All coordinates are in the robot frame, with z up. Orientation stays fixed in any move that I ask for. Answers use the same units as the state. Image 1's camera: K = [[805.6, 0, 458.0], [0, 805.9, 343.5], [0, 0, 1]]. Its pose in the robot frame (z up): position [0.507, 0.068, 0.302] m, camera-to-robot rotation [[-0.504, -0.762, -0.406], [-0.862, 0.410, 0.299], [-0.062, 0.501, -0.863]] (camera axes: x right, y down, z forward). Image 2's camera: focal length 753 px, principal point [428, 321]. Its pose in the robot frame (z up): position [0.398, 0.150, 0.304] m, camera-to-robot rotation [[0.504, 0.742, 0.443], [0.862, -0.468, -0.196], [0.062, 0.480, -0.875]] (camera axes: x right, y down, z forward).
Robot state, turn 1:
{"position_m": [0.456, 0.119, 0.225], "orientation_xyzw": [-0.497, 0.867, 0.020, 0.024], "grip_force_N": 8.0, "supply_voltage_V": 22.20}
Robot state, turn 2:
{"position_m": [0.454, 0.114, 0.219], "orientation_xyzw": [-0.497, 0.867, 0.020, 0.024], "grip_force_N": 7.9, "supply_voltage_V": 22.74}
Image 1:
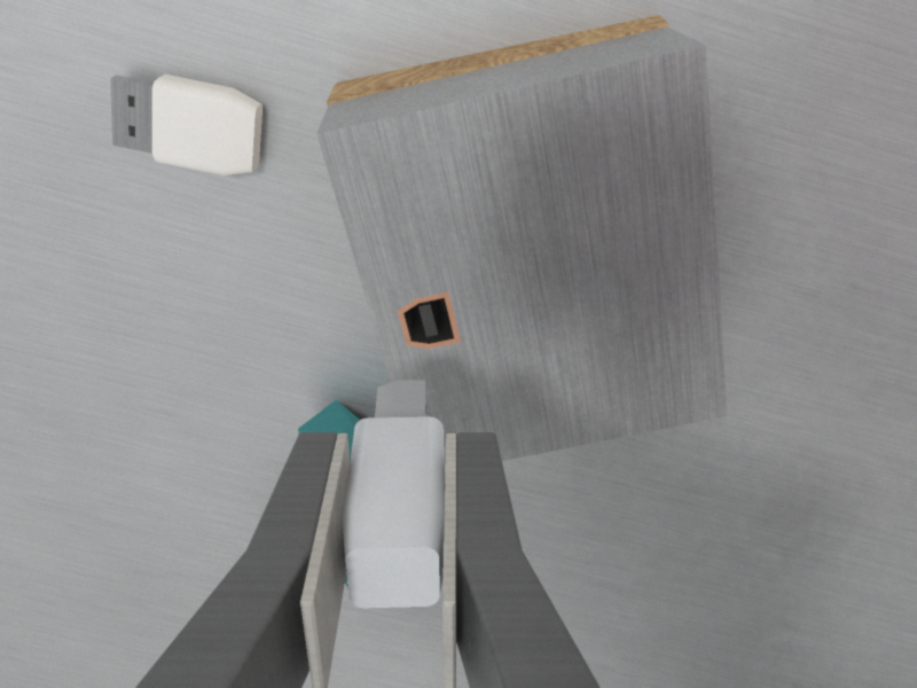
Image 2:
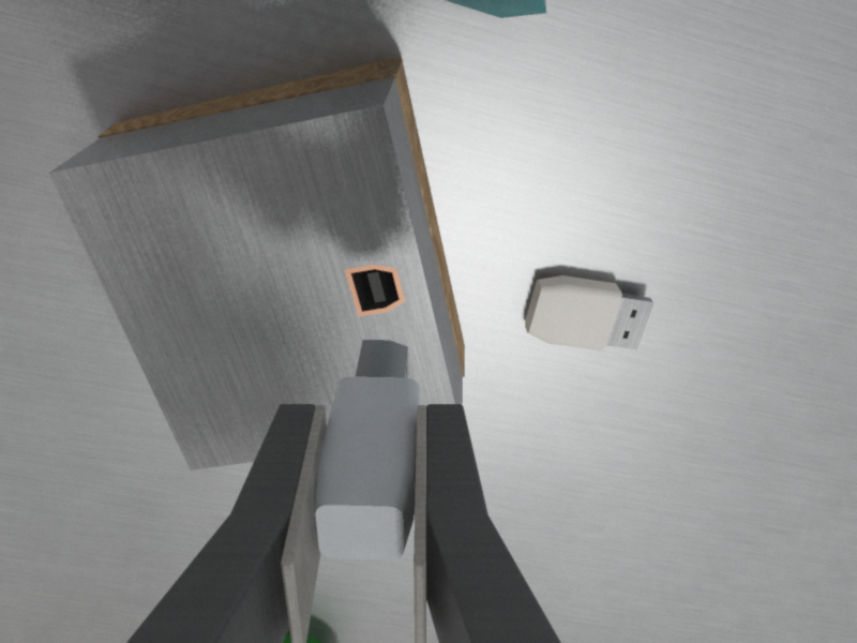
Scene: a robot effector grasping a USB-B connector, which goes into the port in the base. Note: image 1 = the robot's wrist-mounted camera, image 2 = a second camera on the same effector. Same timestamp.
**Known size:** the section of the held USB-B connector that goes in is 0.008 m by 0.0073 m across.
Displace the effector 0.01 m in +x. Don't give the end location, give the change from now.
[0.010, 0.000, 0.000]
